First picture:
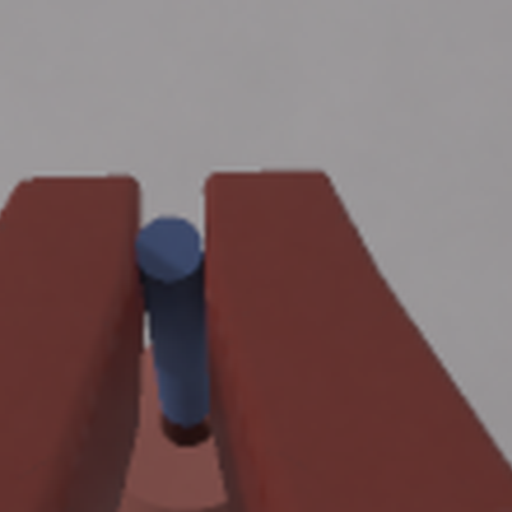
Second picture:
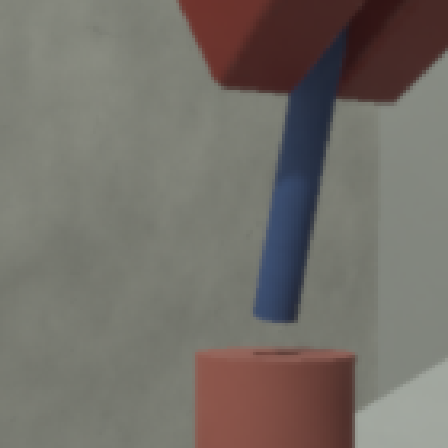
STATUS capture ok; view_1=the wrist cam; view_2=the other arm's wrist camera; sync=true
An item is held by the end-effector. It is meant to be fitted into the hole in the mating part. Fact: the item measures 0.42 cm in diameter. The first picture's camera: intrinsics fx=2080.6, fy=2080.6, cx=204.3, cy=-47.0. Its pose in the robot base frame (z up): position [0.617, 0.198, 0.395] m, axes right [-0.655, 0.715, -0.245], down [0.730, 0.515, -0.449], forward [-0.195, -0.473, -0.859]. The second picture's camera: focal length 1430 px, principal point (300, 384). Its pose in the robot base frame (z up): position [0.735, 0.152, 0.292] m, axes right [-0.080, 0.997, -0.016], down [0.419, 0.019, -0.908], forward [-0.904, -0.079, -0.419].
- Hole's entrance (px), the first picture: (188, 421)
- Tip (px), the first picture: (186, 398)
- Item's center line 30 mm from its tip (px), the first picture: (172, 277)
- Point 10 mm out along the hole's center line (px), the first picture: (184, 355)
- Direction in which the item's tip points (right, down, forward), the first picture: [0.02, 0.45, 0.89]
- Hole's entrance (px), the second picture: (275, 353)
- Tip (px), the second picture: (274, 317)
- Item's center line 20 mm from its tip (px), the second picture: (311, 102)
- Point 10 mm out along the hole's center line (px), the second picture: (276, 246)
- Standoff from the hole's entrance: 3.4 mm
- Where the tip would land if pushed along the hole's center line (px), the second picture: (274, 353)
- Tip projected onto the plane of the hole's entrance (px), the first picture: (188, 419)
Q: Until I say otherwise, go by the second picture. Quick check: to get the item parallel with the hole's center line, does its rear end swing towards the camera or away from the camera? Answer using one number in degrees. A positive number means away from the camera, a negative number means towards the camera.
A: 11
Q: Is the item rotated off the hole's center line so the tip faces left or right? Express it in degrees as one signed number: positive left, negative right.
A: 9
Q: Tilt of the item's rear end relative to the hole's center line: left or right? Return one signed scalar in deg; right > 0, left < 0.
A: 9
